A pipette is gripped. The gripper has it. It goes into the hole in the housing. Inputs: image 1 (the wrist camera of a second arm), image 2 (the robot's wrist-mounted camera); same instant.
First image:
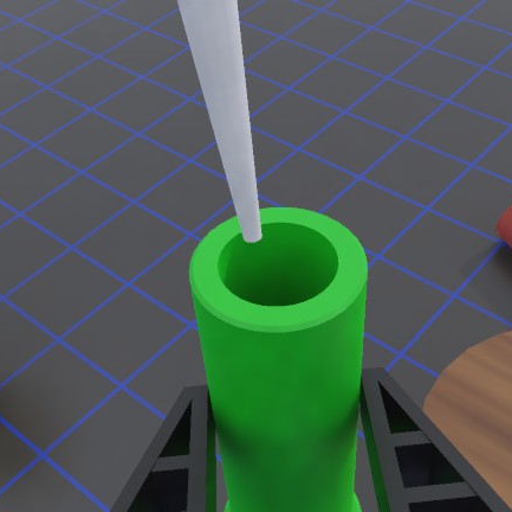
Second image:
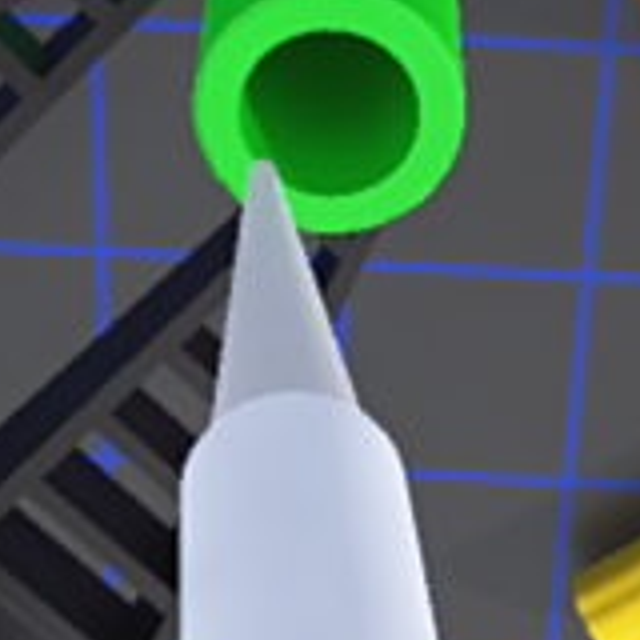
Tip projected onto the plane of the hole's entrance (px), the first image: (257, 290)
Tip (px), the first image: (252, 237)
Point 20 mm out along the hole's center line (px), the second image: (325, 269)
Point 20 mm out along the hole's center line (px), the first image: (267, 69)
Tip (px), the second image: (262, 172)
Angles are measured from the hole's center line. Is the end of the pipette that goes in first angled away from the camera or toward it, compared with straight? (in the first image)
toward
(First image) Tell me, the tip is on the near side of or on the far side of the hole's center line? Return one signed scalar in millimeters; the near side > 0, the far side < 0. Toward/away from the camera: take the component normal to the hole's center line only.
3.5
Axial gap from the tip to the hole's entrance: 6.4 mm
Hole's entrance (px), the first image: (278, 262)
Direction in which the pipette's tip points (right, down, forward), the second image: [-0.06, -0.43, 0.90]
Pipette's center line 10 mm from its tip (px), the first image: (231, 128)
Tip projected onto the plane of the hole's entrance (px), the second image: (265, 126)
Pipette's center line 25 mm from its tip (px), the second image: (275, 309)
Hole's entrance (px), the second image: (329, 114)
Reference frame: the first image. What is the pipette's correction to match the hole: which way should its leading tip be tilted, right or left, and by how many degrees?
Left, 5 degrees
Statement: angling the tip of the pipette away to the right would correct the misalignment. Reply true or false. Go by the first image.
false
